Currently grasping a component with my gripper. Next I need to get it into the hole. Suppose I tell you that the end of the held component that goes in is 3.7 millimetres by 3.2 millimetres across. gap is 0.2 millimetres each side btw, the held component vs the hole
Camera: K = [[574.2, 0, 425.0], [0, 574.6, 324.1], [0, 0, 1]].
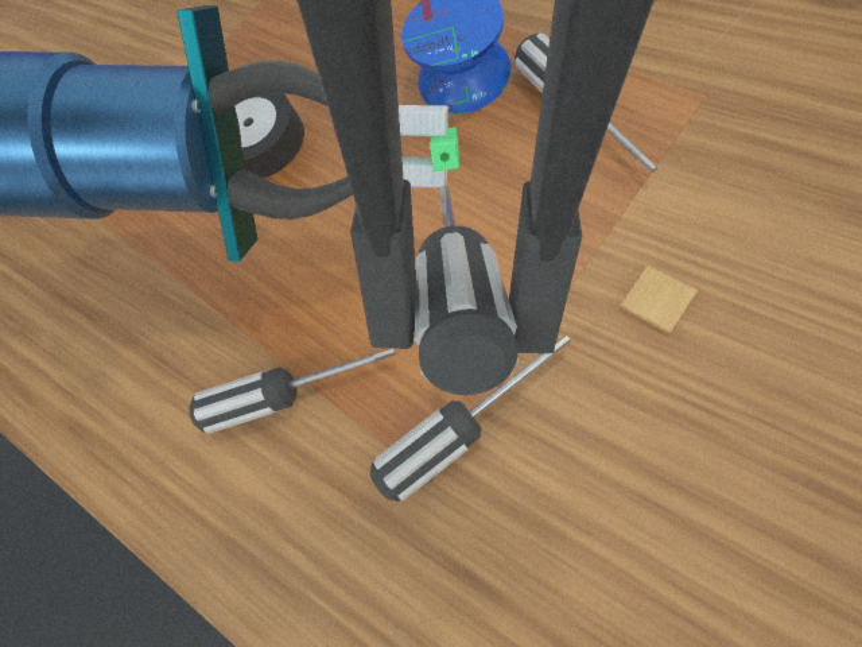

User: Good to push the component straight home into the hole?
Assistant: No. Swing the component's tail end 4.2 deg left, pivoting on its leading end. Roll it 8.3 deg counterclockwise, as seen from its tail end. Shift the component 1 mm left and 3 mm toward the camera. Then slide it straight in.
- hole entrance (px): (444,157)
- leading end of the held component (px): (444,189)
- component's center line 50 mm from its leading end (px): (452,250)
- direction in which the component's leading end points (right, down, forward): [-0.02, -0.53, 0.85]
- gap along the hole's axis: 28 mm
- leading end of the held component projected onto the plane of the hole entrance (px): (445,166)
